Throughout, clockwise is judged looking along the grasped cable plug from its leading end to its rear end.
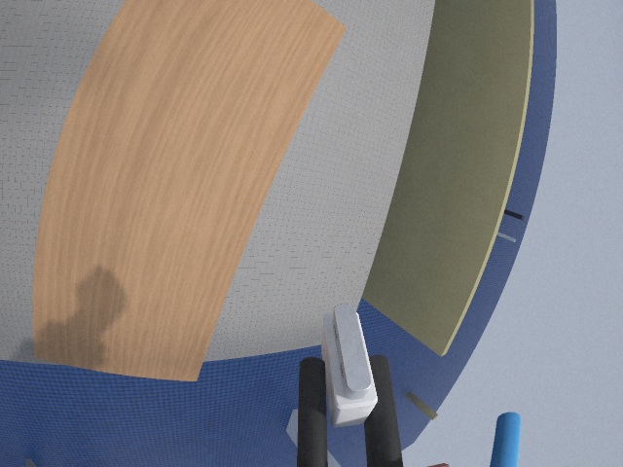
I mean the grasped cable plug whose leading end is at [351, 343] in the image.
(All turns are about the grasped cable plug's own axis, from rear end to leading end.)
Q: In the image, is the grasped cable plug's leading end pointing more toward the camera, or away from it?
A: Toward

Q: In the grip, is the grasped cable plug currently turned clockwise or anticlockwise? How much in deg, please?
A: Anticlockwise, 5°

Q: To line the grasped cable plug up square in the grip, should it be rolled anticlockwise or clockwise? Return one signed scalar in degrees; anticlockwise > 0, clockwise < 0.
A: -5
